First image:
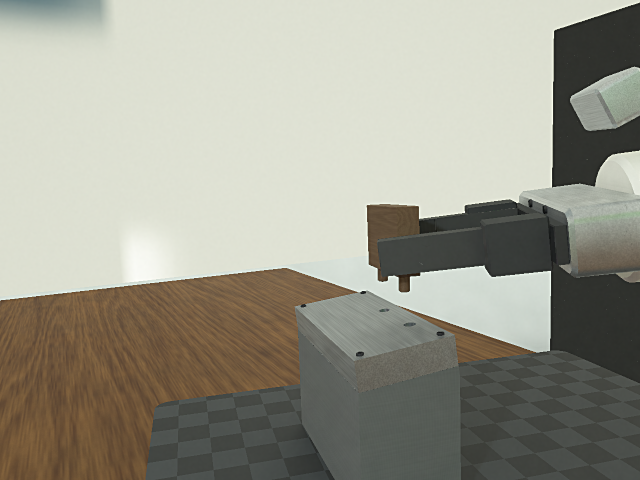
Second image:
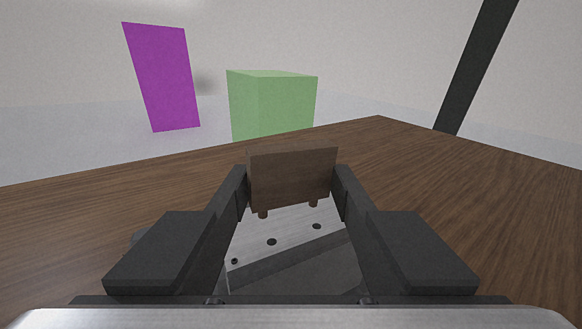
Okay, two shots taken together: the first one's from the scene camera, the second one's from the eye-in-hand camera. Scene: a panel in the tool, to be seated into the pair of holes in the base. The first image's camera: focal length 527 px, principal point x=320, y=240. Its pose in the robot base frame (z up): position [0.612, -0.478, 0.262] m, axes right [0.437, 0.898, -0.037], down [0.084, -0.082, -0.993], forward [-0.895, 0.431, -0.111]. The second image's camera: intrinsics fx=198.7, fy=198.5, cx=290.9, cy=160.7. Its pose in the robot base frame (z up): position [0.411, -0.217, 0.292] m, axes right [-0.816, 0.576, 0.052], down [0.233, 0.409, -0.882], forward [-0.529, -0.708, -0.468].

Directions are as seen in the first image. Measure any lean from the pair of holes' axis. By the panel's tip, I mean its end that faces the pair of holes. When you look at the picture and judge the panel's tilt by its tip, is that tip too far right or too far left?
The tip is too far left.

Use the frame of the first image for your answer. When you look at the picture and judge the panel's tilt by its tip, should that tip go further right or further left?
The tip should go further right.

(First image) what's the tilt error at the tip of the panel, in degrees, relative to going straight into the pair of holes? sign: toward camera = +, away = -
+3°

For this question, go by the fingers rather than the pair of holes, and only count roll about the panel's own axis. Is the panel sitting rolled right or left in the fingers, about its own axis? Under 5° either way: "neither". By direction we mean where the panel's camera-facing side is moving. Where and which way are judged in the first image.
right

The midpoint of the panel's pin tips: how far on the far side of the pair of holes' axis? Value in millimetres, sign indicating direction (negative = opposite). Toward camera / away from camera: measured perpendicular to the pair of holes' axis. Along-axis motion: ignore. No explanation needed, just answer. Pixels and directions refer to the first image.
-4.8

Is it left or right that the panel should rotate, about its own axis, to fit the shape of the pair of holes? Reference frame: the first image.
right

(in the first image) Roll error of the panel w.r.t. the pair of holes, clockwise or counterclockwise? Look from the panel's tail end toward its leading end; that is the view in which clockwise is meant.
clockwise
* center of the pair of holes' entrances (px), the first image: x=396, y=317
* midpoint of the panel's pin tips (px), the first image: x=393, y=286
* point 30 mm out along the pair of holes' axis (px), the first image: x=390, y=270
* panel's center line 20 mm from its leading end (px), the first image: x=392, y=253
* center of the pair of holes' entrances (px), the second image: x=295, y=233
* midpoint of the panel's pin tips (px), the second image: x=288, y=210
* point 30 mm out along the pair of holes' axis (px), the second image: x=295, y=198
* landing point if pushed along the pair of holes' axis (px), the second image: x=289, y=234
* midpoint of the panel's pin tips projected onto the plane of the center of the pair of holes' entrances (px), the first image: x=397, y=319

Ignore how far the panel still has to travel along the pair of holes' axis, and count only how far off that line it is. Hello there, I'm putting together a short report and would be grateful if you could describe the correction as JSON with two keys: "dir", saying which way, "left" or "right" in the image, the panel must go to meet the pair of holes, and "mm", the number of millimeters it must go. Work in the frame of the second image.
{"dir": "right", "mm": 4.7}

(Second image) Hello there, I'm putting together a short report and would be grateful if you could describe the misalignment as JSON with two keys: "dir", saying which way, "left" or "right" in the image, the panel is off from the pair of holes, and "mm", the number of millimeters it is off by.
{"dir": "left", "mm": 4.7}
